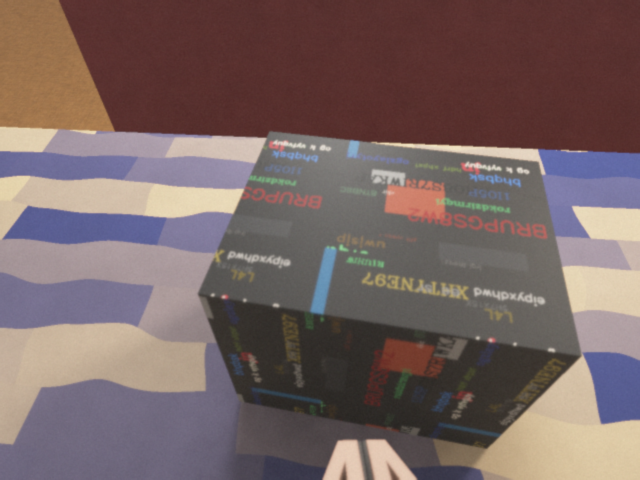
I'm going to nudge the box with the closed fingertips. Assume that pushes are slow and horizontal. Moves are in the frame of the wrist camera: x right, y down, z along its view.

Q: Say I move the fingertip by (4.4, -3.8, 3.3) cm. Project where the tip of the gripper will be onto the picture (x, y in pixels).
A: (491, 294)

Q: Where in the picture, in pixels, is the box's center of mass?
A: (378, 290)

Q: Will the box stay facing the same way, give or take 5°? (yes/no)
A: no
